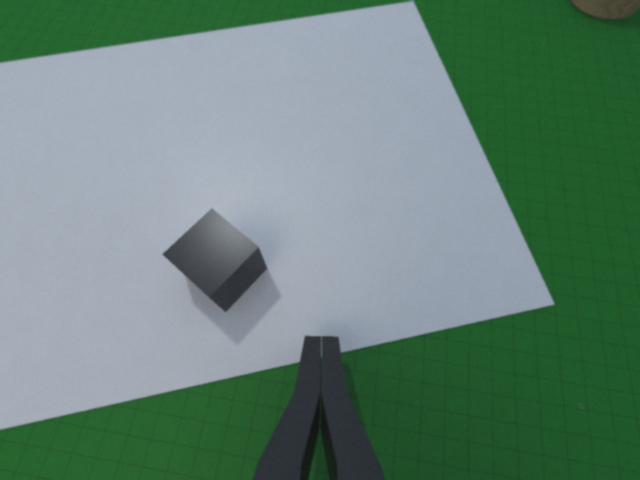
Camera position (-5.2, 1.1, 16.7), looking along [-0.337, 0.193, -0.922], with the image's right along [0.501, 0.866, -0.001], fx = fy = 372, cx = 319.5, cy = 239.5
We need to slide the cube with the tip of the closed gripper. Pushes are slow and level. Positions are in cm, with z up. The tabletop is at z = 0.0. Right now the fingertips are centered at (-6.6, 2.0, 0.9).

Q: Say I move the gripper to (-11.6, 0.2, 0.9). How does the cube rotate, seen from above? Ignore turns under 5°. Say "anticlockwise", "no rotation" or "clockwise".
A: no rotation

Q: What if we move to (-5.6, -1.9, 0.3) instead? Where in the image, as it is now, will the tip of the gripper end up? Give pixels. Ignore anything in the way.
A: (247, 428)

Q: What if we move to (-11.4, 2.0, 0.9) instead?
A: (267, 255)

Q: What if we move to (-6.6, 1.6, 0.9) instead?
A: (313, 357)

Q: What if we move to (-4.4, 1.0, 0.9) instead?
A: (327, 417)

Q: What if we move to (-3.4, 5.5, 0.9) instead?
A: (438, 378)
